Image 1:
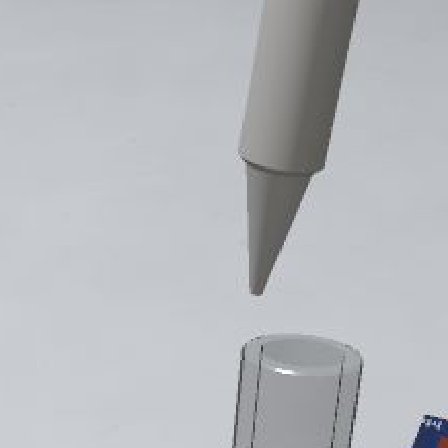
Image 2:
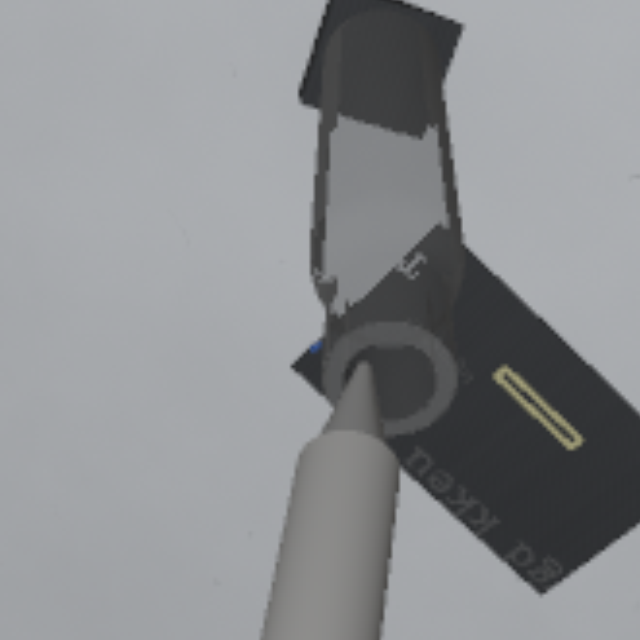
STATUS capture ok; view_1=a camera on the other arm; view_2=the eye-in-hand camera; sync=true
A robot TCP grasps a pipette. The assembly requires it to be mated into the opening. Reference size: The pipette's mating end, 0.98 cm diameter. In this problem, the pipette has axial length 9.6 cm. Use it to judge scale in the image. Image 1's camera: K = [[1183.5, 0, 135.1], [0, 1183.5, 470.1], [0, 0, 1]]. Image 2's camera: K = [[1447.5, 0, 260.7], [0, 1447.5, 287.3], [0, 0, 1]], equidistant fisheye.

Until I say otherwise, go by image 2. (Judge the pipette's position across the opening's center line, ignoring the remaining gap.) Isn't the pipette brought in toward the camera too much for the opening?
Yes
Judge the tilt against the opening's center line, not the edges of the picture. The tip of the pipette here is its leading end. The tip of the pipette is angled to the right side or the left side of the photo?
It is angled to the right side.
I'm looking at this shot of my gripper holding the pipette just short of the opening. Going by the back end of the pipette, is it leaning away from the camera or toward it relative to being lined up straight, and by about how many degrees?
Away from the camera, 4°
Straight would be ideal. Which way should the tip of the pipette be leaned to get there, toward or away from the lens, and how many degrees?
Away from the lens, 4°
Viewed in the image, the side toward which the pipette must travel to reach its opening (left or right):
Right
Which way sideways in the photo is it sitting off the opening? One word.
left
